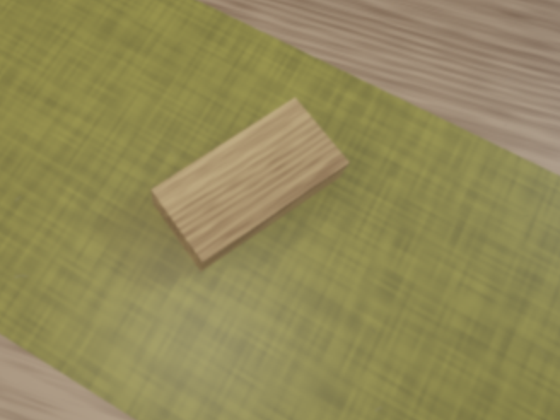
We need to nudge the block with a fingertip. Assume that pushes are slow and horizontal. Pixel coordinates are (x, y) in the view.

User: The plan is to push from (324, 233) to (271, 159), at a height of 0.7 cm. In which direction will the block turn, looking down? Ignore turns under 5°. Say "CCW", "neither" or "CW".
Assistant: CCW

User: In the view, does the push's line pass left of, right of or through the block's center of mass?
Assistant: Right of it

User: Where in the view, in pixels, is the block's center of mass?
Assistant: (248, 183)

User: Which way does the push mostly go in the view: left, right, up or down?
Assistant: up
